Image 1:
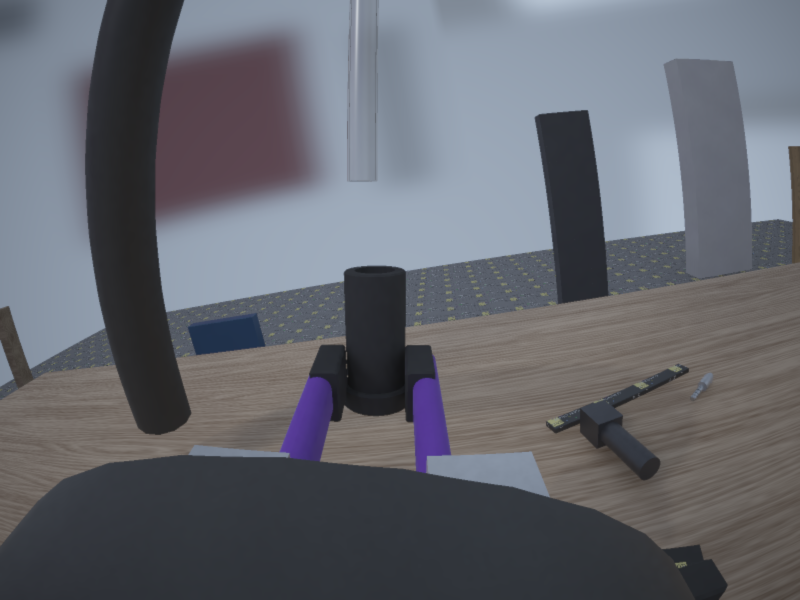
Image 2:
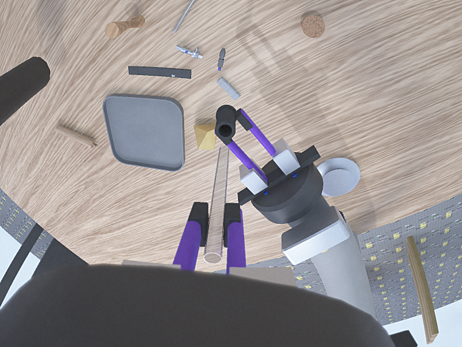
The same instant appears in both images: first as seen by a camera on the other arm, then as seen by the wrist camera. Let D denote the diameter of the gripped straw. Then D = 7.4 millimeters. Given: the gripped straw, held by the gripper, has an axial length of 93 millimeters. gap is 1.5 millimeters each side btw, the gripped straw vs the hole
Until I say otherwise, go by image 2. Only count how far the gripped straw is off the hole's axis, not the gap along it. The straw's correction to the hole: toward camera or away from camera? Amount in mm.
Toward camera, 4.4 mm.

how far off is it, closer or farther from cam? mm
farther, 4.4 mm

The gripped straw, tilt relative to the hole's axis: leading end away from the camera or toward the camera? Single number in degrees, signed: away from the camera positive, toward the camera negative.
1
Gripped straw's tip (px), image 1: x=362, y=181
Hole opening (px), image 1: x=374, y=270
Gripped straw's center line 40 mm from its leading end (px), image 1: x=363, y=28
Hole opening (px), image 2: x=225, y=130
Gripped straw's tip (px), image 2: x=224, y=149
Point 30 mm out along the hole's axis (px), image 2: x=223, y=149
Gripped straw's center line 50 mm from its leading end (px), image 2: x=219, y=192
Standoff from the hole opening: 22.6 mm
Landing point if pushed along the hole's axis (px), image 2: x=225, y=136
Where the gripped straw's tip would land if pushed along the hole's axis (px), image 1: x=363, y=272
